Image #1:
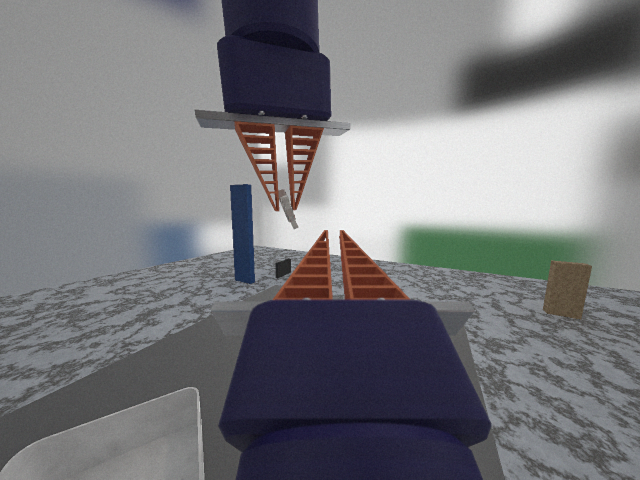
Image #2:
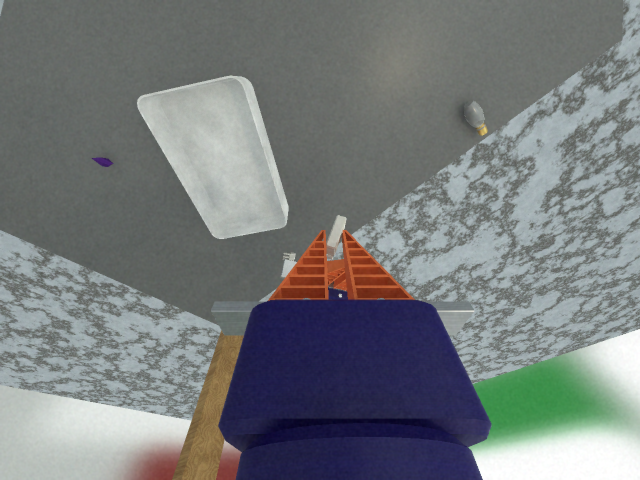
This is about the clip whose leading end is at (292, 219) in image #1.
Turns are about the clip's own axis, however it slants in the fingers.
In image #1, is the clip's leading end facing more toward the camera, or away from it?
Toward

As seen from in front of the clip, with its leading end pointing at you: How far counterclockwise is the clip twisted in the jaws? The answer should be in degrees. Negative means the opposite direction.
+20.1

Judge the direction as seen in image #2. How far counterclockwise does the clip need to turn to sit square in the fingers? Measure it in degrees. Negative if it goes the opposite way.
+20.1

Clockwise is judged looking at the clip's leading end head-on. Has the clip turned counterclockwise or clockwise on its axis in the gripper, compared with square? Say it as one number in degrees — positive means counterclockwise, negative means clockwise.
+20.1

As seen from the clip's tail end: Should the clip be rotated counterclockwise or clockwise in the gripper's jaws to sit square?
Counterclockwise

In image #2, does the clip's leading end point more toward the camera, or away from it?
Away
